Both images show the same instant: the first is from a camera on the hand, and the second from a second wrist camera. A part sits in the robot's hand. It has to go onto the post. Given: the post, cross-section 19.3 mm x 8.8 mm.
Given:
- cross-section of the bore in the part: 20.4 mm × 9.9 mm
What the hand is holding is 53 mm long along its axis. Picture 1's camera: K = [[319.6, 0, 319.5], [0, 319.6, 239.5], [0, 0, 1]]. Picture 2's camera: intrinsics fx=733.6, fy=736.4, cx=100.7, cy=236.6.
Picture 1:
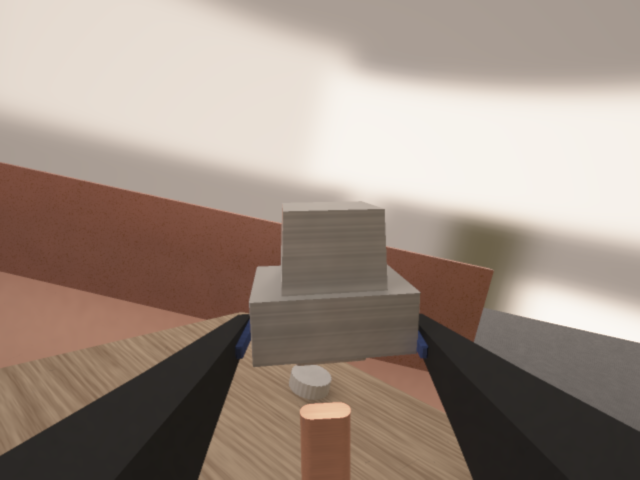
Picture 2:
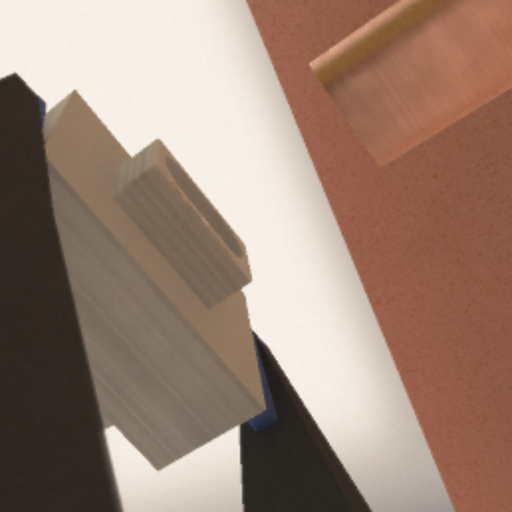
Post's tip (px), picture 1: [325, 410]

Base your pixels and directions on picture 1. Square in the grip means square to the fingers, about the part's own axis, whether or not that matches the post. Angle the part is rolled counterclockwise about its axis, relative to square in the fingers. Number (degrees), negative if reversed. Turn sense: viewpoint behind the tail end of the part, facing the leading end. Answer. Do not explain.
+8
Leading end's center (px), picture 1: [328, 352]
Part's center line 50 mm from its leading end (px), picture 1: [328, 215]

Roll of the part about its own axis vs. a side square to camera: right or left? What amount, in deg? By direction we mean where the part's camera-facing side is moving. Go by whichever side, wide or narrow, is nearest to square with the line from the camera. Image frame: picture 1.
Right, 9°
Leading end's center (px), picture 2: [204, 207]
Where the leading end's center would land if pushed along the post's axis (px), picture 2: [344, 116]
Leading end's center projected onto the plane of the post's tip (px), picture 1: [329, 415]

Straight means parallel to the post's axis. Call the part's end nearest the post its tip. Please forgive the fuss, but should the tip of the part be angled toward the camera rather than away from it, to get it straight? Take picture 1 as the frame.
Yes
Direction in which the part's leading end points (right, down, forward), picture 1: [0.01, 0.98, 0.21]
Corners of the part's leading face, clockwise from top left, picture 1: [294, 345], [357, 340], [366, 361], [296, 366]
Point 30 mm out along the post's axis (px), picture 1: [324, 335]

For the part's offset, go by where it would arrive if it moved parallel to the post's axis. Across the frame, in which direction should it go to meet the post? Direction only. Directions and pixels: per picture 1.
left
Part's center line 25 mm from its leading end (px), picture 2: [83, 292]
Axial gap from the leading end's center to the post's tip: 25 mm

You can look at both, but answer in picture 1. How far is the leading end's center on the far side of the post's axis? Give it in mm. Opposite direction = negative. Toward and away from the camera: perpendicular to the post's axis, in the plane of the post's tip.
-3

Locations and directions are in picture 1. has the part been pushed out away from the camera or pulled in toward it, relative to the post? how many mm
pulled in toward the camera, 3 mm
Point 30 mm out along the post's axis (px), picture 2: [181, 223]
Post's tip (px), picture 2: [345, 116]

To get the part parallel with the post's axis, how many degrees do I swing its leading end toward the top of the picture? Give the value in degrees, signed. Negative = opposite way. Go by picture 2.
-2

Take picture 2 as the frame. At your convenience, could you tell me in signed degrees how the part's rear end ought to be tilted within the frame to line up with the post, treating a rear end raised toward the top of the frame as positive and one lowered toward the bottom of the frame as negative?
+2°
